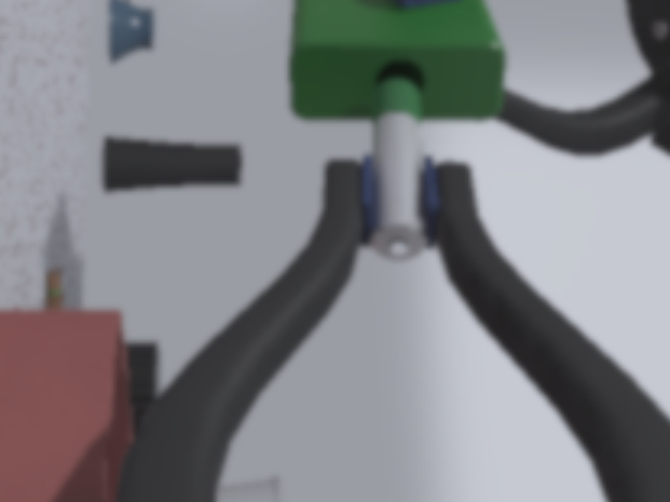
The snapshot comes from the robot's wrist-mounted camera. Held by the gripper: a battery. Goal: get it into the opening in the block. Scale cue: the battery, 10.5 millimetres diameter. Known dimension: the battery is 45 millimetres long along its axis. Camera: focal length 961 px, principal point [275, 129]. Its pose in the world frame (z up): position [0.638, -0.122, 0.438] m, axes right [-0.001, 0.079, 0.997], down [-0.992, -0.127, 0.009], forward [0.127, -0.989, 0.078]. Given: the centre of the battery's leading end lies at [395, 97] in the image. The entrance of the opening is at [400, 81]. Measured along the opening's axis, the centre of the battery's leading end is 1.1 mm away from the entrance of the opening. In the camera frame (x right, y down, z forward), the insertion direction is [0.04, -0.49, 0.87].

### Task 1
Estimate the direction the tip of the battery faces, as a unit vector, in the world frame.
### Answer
[0.74, -0.66, 0.13]

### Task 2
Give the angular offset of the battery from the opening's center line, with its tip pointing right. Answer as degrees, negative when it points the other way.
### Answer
4

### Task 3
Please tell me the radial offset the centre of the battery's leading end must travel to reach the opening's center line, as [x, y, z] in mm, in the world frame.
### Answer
[2.6, 2.1, 0.7]

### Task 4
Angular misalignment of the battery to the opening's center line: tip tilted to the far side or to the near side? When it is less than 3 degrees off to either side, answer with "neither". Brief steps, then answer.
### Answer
If it were straight, the battery would be seen about 28° from end-on
It's seen about 39° from end-on
Its rear end leans 39 - 28 = 11° to the far side, so its tip points to the near side
Answer: near side

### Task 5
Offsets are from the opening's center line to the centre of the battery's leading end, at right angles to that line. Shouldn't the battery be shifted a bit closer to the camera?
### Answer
Yes

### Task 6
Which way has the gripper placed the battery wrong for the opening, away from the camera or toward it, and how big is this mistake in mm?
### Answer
Away from the camera, 3.1 mm.

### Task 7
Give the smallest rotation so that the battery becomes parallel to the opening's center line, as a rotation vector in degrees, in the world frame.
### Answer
[2, 0, -11]

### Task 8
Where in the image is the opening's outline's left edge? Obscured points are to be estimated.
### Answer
[375, 85]

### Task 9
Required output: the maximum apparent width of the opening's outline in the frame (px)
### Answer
50

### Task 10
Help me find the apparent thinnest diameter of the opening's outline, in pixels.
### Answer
44

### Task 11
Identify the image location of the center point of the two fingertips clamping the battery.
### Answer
[396, 176]

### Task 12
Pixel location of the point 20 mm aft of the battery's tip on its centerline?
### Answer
[396, 157]

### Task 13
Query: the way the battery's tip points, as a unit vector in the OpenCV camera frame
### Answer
[0.08, -0.65, 0.75]

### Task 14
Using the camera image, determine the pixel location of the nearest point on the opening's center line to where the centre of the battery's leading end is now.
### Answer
[400, 83]

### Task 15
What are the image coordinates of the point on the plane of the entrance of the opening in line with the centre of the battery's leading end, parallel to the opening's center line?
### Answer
[395, 94]
